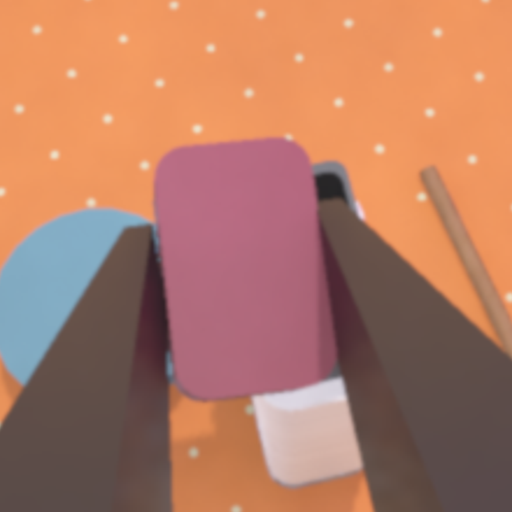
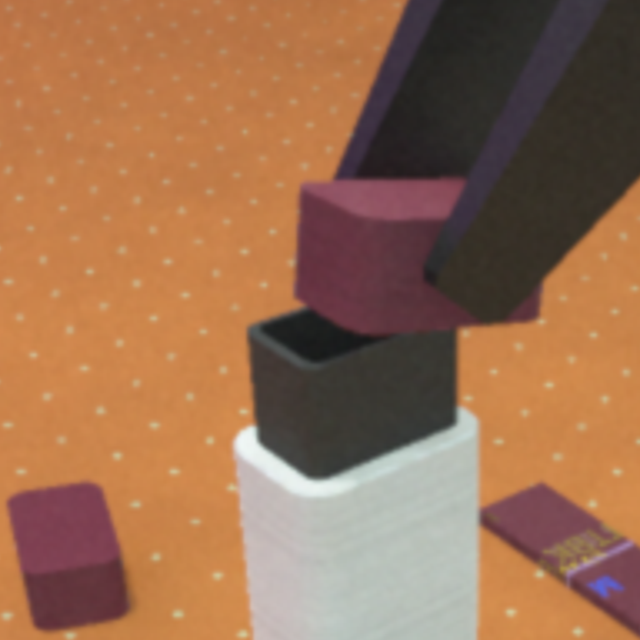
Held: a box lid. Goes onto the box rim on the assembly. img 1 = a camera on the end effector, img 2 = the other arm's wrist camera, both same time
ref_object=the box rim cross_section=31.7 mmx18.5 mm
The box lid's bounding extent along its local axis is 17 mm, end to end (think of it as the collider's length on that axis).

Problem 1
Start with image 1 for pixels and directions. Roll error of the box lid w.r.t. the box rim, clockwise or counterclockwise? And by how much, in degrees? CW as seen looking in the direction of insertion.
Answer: clockwise, 5°
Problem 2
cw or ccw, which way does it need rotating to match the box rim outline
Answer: ccw
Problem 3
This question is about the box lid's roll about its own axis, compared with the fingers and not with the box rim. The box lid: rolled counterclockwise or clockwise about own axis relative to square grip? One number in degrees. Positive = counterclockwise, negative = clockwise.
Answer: -1
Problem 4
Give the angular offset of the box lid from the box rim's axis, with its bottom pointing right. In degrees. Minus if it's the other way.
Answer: -7
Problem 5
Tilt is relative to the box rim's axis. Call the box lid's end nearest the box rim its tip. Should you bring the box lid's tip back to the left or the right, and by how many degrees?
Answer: The right, 7°
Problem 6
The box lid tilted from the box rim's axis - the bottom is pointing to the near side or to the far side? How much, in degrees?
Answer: far side, 11°
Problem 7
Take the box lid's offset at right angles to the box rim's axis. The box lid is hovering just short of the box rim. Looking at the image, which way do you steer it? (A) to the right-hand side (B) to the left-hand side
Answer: A
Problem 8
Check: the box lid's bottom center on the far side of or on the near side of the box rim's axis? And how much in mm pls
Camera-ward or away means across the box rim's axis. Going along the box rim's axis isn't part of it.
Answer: near side, 5 mm
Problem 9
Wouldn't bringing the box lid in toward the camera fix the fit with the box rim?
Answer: No
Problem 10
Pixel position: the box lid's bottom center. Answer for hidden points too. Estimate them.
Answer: (235, 280)
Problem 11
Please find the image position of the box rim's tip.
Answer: (311, 257)
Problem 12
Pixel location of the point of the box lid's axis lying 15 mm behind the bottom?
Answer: (243, 267)
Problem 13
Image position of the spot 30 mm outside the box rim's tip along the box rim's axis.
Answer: (314, 186)
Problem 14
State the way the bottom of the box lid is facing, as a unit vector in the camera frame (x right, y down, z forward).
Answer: [-0.10, 0.17, 0.98]
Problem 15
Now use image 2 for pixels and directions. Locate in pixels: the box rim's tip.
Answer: (353, 321)
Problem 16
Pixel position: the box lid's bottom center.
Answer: (418, 307)
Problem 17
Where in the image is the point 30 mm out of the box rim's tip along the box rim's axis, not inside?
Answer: (345, 140)
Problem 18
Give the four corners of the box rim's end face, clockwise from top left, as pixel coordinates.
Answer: (239, 328), (395, 274), (464, 314), (307, 372)
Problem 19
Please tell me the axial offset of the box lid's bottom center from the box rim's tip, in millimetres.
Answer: 7 mm
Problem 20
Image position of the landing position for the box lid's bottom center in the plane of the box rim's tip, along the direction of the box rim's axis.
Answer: (419, 345)
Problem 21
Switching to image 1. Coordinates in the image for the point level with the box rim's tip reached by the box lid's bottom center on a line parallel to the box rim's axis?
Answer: (237, 293)
